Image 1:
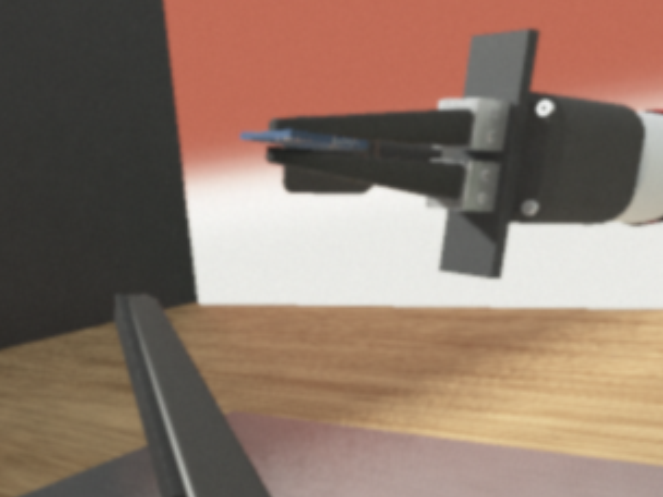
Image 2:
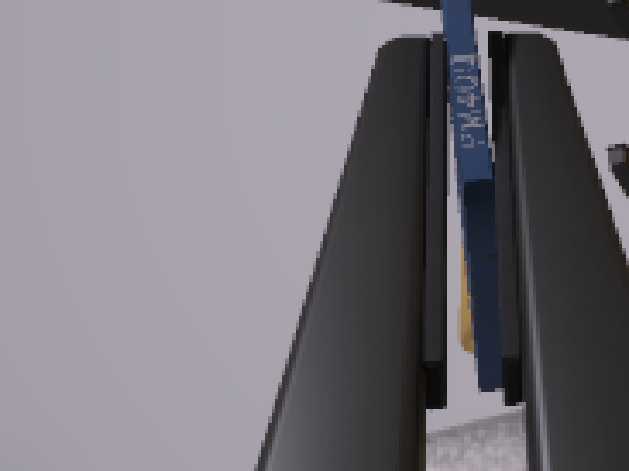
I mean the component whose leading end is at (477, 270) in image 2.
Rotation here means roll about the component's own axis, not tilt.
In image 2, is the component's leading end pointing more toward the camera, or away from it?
Away
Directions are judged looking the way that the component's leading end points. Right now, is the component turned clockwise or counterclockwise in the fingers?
Counterclockwise
